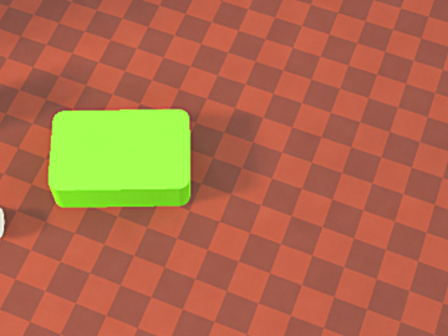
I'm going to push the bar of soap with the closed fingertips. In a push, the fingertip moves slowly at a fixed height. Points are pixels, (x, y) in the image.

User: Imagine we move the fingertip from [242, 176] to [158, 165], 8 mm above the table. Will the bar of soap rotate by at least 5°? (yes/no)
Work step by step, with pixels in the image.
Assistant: In the image, it goes mostly left.
The center of mass is at [121, 158].
The push's line passes through the center of mass.
Pushing left, through the center of mass, slides it with almost no turn.
Answer: no
